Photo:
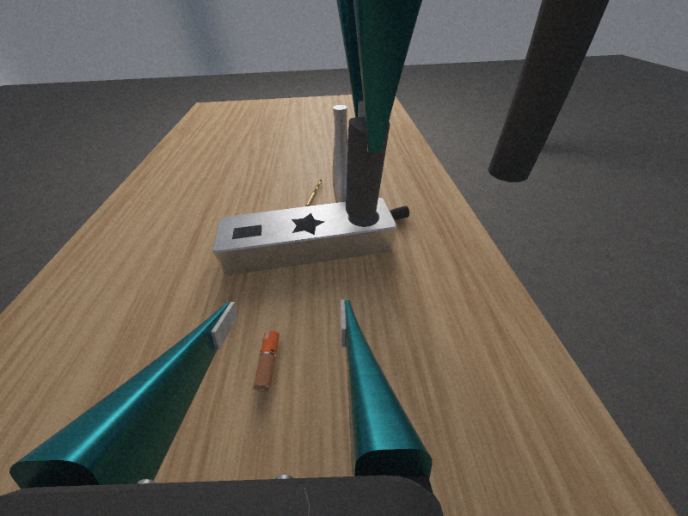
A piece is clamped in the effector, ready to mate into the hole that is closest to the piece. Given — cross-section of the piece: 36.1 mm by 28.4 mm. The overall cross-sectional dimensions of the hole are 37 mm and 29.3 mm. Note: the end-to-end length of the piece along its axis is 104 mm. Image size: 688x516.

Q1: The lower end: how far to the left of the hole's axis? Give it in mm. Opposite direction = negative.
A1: 3.6
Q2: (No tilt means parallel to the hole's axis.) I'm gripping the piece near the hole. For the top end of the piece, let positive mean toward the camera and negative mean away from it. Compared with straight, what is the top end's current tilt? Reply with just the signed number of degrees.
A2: 7
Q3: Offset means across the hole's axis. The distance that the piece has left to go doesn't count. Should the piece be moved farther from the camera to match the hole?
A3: Yes
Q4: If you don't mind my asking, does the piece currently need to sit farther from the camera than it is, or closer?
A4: farther
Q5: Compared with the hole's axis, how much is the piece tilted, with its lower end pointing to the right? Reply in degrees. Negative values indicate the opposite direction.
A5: -3
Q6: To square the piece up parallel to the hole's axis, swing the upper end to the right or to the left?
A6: Left
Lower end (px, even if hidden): (360, 209)
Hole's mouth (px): (363, 216)
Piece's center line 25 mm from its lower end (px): (362, 193)
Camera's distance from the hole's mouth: 33.8 cm
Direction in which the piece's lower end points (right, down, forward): [-0.02, 0.59, 0.80]
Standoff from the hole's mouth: 12.6 mm
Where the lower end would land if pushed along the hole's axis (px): (360, 218)
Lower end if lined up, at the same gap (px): (364, 208)
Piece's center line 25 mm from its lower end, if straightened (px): (361, 191)
